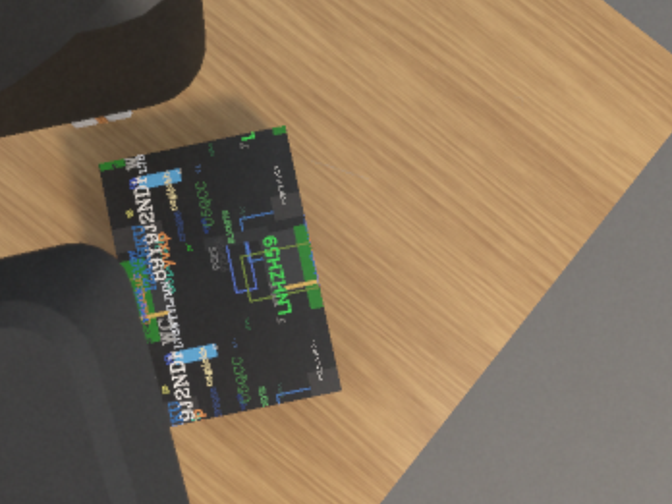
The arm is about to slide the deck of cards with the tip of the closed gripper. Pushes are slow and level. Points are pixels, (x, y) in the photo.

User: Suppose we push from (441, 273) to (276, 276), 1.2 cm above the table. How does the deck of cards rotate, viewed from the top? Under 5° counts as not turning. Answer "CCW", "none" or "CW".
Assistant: none
